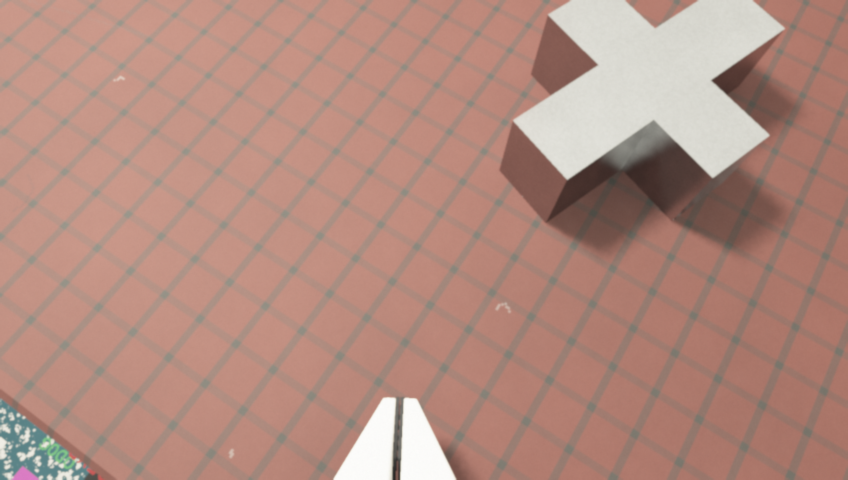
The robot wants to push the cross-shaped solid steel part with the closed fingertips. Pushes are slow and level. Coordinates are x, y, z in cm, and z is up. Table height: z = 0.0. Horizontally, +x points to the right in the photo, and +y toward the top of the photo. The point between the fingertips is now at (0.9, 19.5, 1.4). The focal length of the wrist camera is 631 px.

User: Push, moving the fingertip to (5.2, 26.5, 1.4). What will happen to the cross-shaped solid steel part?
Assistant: It slides, and turns clockwise by about 5° (seen from above).
